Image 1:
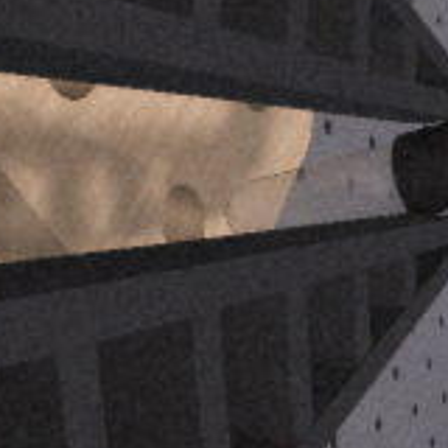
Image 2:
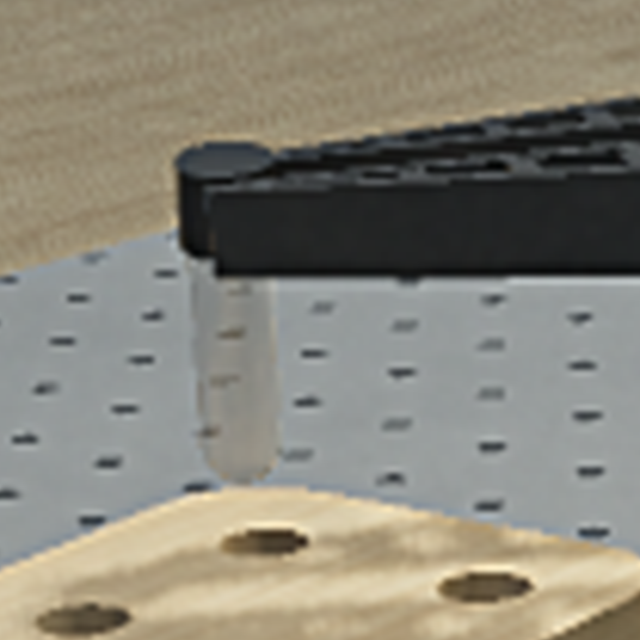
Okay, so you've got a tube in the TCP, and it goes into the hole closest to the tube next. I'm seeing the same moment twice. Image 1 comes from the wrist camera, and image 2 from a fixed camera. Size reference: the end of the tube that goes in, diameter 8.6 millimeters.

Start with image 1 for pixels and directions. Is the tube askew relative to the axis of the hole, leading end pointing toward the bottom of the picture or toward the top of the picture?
down

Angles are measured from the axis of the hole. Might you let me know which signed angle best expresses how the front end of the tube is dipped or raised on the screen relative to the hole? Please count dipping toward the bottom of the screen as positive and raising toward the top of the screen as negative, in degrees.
+9.2°

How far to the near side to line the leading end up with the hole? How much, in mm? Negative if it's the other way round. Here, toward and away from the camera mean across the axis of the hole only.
+2

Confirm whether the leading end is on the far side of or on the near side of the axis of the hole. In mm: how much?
far side, 2 mm

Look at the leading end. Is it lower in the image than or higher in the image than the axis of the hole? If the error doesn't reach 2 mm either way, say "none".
none

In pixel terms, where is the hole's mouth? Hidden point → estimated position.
(184, 220)

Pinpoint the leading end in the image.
(232, 218)

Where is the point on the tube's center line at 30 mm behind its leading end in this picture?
(432, 170)

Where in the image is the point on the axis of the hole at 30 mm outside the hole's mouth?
(377, 213)

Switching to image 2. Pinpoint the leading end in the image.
(243, 478)

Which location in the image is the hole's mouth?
(263, 543)

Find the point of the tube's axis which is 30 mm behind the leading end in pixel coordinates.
(227, 216)

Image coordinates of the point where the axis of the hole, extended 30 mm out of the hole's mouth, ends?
(243, 268)

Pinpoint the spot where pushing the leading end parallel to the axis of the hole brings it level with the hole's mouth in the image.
(248, 544)

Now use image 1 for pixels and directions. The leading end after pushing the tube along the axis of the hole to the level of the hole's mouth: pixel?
(191, 220)

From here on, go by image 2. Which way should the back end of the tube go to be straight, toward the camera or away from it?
Away from the camera, by 9.2°.

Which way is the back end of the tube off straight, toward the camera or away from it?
Toward the camera, by 9.2°.
